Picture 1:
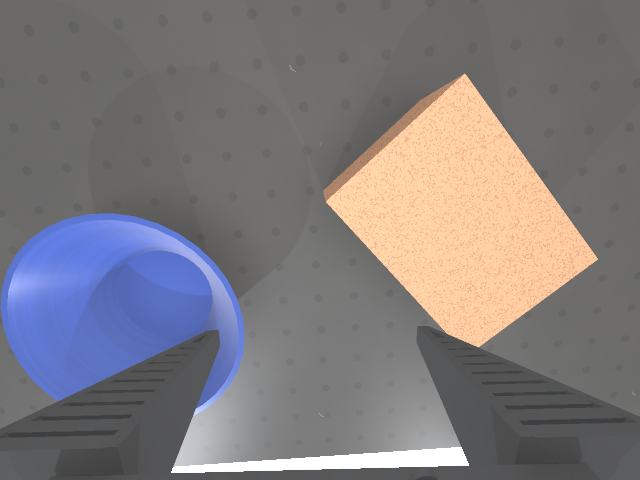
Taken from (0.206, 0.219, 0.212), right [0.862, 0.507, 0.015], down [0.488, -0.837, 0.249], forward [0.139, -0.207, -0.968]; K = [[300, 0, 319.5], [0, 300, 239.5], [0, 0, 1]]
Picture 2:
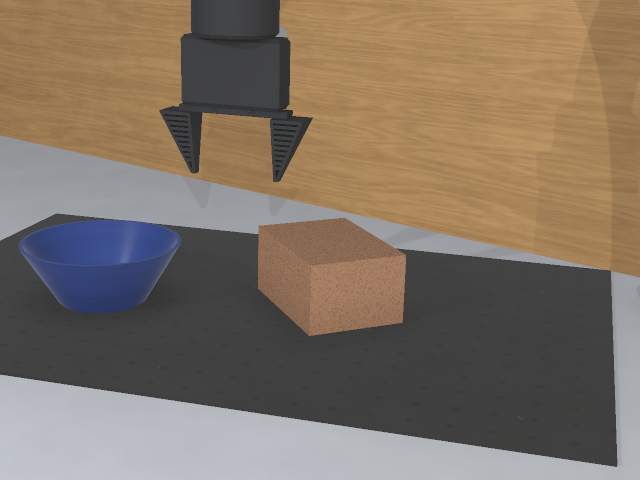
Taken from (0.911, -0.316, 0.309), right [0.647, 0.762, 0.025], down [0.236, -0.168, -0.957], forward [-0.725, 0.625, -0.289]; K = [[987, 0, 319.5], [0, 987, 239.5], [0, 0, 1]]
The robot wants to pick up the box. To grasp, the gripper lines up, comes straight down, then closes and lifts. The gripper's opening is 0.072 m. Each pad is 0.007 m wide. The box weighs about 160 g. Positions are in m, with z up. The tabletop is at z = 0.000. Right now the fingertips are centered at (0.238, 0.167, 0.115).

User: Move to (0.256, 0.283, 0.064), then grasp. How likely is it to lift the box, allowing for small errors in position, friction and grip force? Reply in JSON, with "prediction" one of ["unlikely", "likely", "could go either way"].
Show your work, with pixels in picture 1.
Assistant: Open fingertips: (402, 97) and (558, 95)
Their height above the table: 0.064 m
Way in: clear.
Between the pads: nothing. They close 0.003 m short of it.
Answer: {"prediction": "unlikely"}

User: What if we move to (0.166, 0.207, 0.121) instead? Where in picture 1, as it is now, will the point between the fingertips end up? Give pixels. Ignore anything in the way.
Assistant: (173, 125)

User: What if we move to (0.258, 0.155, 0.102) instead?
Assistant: (344, 362)

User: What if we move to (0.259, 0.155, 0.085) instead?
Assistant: (344, 339)

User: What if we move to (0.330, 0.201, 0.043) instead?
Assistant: (475, 293)
